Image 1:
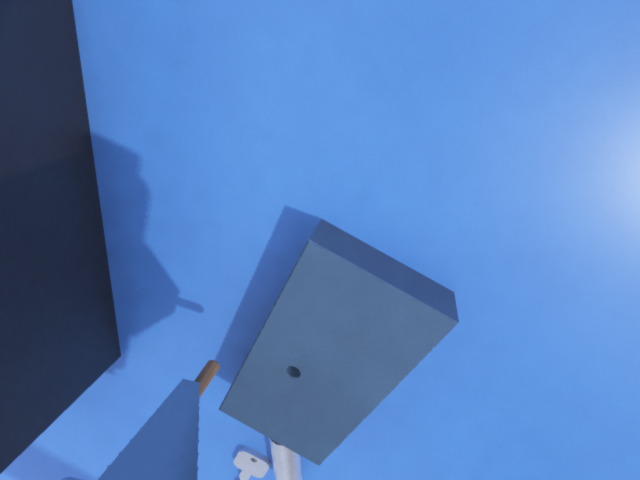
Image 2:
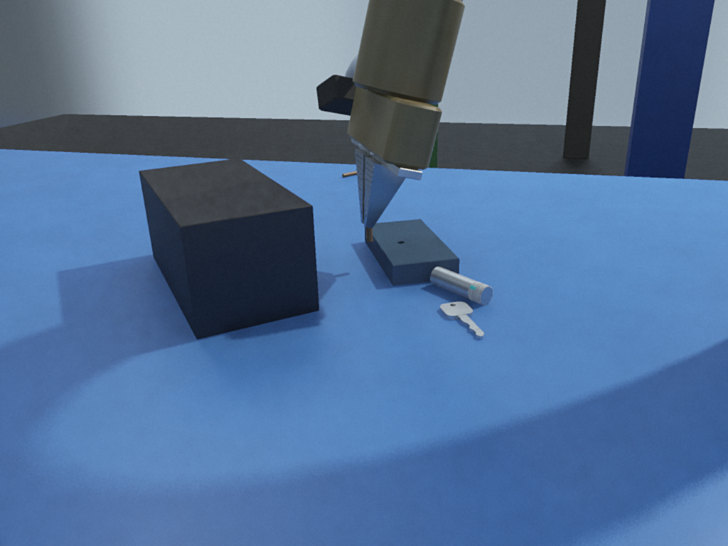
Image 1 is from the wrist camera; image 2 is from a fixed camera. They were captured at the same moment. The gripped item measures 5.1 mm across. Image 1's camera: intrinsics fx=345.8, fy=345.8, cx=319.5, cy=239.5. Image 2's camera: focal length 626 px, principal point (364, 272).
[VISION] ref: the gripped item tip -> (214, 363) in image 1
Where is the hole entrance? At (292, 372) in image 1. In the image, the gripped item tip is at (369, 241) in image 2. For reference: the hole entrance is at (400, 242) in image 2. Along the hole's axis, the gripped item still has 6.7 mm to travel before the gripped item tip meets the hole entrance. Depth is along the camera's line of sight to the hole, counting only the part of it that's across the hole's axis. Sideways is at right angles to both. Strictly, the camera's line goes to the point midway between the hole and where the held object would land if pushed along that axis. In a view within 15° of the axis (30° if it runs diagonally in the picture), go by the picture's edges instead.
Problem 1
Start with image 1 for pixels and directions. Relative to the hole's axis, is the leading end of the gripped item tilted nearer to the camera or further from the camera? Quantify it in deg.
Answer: nearer, 1.8°
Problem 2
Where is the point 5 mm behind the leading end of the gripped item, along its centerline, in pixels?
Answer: (207, 373)
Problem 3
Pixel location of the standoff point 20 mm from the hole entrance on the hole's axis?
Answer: (274, 417)
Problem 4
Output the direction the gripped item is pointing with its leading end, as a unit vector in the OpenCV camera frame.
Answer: [0.26, -0.46, 0.85]
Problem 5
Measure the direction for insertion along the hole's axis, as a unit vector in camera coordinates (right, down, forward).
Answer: [0.25, -0.44, 0.86]
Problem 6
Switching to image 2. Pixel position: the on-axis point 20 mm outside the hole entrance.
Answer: (400, 219)
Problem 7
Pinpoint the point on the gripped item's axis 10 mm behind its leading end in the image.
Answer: (369, 229)
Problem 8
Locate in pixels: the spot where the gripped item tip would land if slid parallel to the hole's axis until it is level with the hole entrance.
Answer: (369, 249)
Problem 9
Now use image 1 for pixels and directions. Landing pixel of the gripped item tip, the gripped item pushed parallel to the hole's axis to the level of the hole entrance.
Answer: (222, 351)
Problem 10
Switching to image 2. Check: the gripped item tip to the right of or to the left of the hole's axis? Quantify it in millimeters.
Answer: left, 25.4 mm
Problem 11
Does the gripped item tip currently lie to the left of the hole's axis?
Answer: yes
